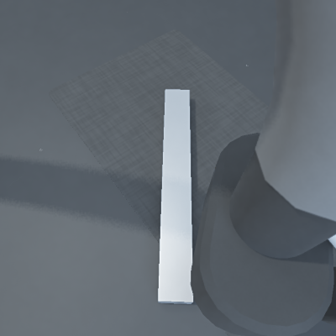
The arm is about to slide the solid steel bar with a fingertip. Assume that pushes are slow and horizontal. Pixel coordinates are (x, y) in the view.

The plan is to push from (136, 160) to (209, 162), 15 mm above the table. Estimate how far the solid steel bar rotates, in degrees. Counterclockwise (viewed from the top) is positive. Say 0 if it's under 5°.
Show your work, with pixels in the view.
In the view, it goes mostly right.
The center of mass is at (176, 180).
The push's line passes above the center of mass.
Pushing right, above the center of mass, turns it clockwise.
Answer: -26
